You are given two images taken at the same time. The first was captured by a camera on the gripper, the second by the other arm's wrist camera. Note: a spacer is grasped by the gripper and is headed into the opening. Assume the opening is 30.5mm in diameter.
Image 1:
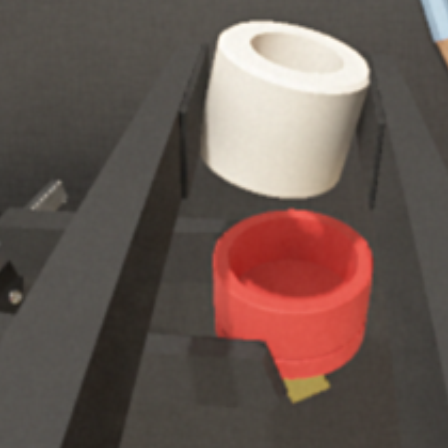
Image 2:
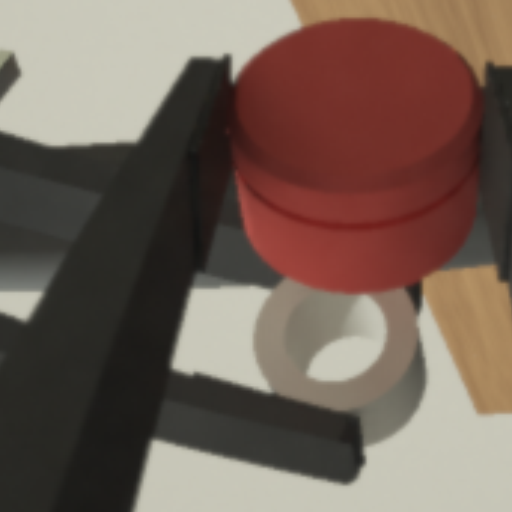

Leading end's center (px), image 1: (269, 154)
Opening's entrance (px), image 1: (293, 256)
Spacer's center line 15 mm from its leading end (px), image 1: (287, 90)
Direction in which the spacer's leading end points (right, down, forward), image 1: [-0.22, 0.89, 0.39]
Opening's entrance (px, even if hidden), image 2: (359, 202)
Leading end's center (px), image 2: (334, 333)
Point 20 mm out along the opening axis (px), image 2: (363, 278)
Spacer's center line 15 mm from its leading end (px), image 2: (346, 364)
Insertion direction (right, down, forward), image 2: [-0.06, -0.74, -0.67]
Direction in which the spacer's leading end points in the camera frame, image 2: [-0.16, -0.60, -0.78]
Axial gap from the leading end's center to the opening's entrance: 30.3 mm
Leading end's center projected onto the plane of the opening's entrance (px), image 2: (324, 223)
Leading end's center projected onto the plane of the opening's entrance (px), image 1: (267, 266)
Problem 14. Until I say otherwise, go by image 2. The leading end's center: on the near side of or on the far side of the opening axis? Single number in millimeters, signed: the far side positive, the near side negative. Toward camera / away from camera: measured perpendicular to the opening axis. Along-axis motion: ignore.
-4.0
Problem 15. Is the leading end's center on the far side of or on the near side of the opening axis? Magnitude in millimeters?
4.0 mm to the near side
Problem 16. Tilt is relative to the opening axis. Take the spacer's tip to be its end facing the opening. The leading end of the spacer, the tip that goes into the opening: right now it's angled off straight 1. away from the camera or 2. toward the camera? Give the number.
2
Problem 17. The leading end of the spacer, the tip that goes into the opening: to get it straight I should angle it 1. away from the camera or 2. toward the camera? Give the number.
1
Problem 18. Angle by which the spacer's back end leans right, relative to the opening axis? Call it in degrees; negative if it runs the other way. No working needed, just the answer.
6
